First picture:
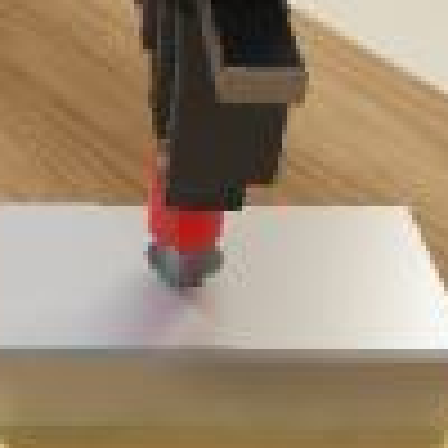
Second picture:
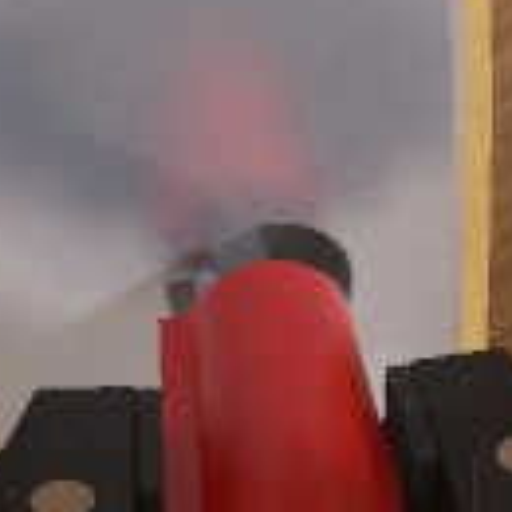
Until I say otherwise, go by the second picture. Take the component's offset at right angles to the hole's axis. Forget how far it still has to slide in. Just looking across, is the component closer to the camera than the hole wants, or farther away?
closer

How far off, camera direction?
1.2 mm too close to the camera.

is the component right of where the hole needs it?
no

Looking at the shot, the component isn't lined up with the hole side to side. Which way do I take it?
Right
